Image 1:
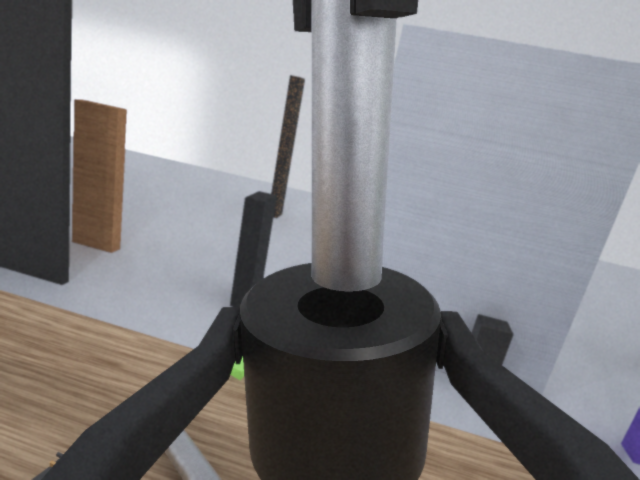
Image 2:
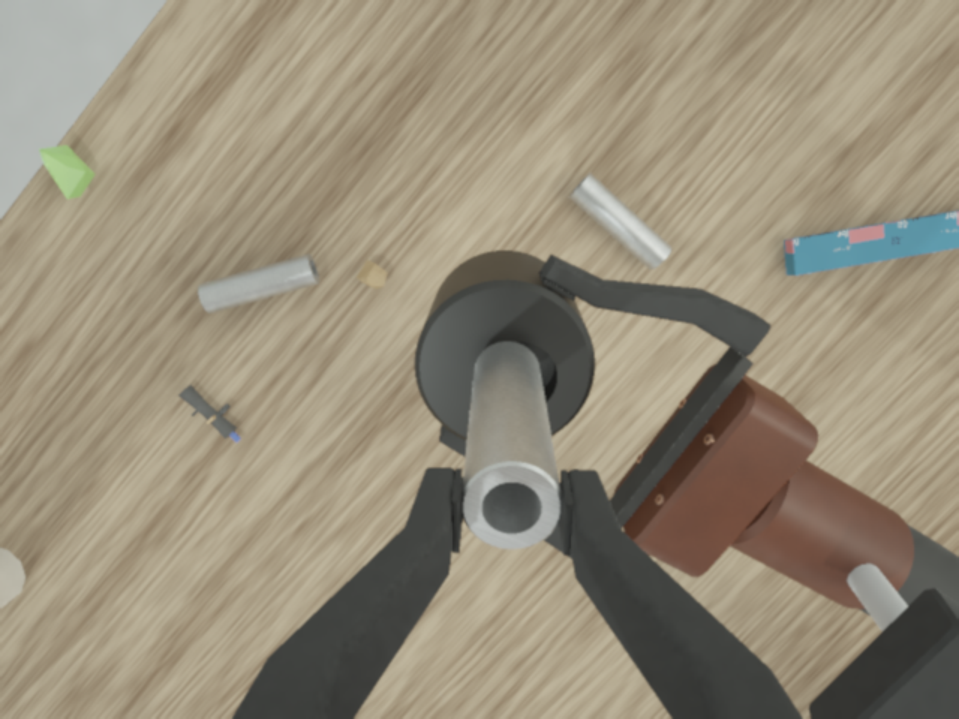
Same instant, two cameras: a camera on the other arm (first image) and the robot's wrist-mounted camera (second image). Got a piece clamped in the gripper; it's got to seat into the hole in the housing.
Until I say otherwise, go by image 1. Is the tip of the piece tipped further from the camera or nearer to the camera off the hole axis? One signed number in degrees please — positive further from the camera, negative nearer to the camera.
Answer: 0
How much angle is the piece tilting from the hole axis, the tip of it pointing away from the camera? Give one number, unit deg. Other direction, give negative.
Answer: 0
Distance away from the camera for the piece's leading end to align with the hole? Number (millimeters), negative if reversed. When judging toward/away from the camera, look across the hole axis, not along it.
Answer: -7
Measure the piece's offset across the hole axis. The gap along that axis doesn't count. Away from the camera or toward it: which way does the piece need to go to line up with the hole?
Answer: toward
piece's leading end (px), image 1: (346,275)
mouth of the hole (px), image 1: (340,304)
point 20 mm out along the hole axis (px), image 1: (341,251)
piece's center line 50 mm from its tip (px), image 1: (350,135)
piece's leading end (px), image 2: (507,372)
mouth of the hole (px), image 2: (519,378)
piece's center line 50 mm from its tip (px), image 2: (509,431)
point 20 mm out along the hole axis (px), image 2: (520,398)
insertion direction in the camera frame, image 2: [0.03, -0.34, 0.94]
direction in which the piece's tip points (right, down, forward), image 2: [0.03, -0.33, 0.94]
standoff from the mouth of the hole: 8 mm
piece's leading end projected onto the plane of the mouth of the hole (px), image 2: (506,365)
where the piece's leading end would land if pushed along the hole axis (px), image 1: (345,295)
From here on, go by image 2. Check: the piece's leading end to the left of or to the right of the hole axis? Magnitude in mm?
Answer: left, 5 mm
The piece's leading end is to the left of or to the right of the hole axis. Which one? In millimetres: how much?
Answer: left, 5 mm
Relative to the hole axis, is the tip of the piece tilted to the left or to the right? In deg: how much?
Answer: 0°
